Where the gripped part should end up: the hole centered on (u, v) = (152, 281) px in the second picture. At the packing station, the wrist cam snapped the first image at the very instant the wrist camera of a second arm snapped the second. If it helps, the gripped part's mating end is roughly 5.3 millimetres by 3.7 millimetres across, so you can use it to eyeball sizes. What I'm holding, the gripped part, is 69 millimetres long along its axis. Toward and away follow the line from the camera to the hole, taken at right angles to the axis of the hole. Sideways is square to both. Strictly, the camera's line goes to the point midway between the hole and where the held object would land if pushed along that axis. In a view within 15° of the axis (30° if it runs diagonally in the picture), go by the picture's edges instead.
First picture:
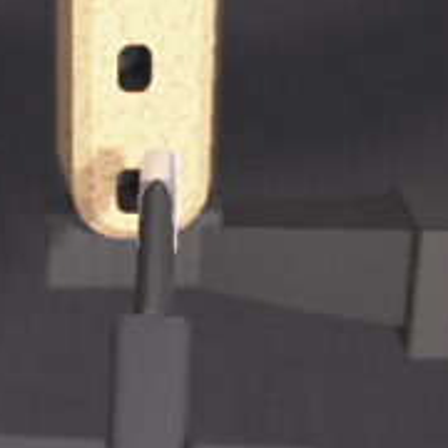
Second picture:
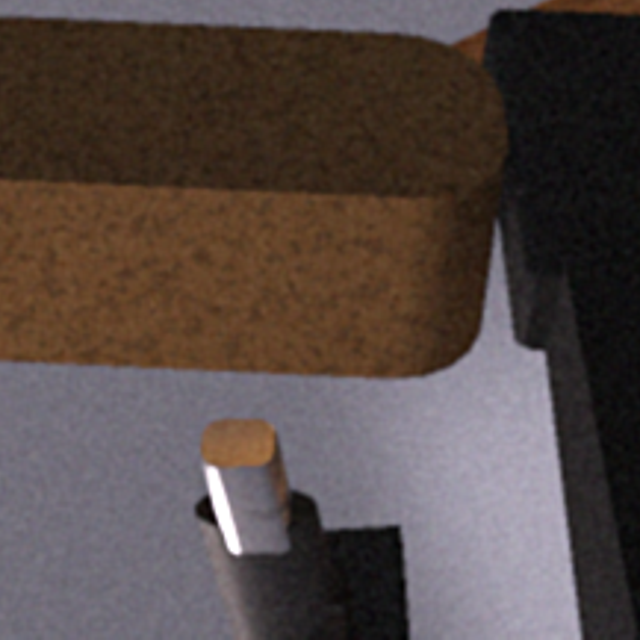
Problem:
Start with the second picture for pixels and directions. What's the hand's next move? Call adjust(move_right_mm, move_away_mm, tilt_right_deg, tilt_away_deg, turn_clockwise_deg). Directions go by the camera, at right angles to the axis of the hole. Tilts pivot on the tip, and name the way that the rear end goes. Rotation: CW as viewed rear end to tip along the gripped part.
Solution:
adjust(-6.1, 0.1, -10, -12, 3)
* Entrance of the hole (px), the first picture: [134, 68]
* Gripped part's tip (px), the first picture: [159, 169]
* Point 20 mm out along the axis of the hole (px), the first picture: [170, 131]
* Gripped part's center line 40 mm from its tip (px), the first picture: [148, 434]
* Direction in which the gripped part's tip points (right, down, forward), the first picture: [0.04, -0.56, 0.83]
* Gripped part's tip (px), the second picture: [237, 442]
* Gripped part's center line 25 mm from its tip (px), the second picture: [284, 611]
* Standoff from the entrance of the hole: 14 mm
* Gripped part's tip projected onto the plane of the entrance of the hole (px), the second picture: [247, 287]
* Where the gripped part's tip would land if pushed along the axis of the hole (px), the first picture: [134, 121]
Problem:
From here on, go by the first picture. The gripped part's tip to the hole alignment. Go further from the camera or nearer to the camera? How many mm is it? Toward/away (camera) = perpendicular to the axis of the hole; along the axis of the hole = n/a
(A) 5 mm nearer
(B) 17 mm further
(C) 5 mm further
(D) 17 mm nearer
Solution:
A
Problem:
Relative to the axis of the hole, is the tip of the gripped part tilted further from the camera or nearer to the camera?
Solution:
Nearer
